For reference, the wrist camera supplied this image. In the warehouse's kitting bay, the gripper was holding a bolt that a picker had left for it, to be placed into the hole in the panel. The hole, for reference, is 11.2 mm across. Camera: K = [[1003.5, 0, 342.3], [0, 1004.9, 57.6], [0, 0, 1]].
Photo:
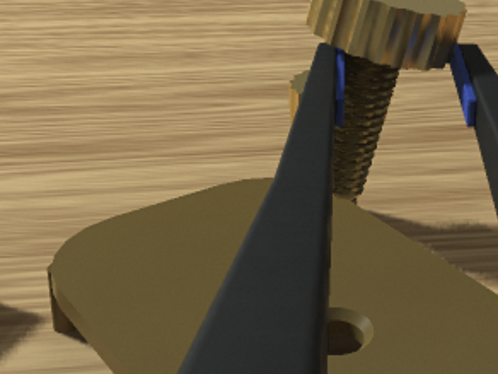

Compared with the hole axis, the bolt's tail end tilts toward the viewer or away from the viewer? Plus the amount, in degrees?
Away, 1°
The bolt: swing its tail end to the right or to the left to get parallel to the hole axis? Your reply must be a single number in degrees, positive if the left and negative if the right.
15
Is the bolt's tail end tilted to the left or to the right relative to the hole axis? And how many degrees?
Right, 15°
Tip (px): [334, 185]
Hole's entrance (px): [332, 330]
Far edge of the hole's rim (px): [332, 312]
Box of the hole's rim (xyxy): [301, 312, 364, 349]
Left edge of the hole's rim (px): [301, 330]
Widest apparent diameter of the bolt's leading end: 57 px
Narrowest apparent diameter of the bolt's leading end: 24 px
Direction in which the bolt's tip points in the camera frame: [-0.27, 0.91, 0.31]
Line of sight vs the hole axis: 55°
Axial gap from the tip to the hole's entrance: 28.2 mm
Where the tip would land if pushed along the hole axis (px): [333, 329]
